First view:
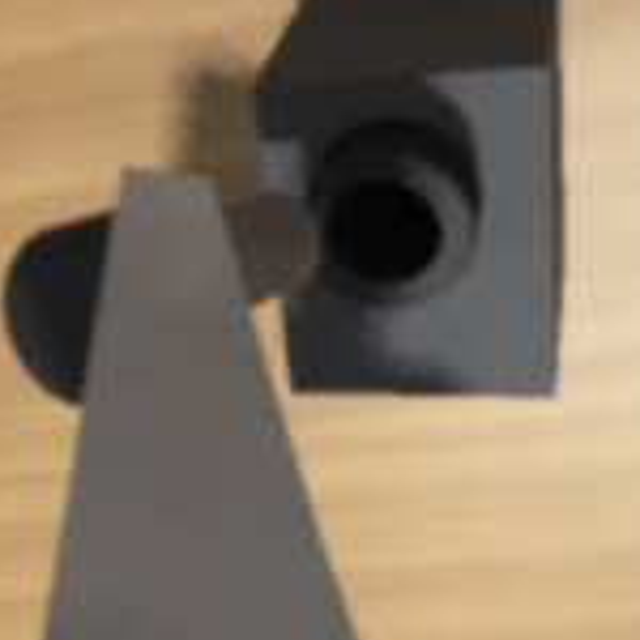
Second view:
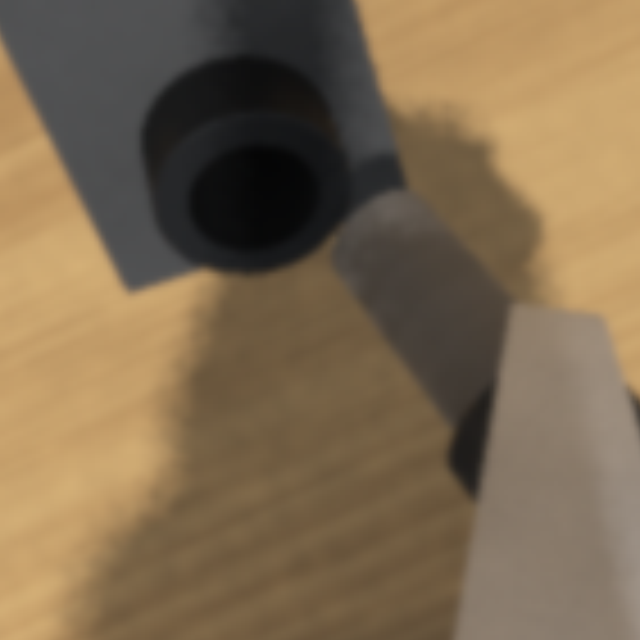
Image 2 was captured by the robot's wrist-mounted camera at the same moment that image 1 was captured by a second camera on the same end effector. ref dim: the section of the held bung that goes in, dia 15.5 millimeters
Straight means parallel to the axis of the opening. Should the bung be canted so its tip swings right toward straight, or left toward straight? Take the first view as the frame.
Left

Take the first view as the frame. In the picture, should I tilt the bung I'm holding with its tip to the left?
Yes

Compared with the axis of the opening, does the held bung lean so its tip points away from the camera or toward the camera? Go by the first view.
Away
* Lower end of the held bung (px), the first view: (275, 240)
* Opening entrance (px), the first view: (383, 233)
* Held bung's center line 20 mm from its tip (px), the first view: (196, 271)
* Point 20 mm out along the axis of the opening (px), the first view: (363, 300)
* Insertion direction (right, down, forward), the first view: [0.32, -0.49, 0.81]
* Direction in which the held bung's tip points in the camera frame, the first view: [0.62, -0.24, 0.75]
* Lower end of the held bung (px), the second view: (379, 234)
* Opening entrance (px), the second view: (254, 199)
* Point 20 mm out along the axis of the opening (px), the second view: (282, 304)
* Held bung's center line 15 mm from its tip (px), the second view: (448, 318)
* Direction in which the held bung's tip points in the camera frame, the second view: [-0.56, -0.72, 0.41]
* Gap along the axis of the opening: 9 mm
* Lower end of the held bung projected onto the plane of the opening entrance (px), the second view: (363, 188)
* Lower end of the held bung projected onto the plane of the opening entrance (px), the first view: (288, 211)

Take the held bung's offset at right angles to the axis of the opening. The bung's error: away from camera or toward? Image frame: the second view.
Away from the camera.

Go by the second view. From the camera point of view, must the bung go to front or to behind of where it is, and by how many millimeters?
To front, 3 mm
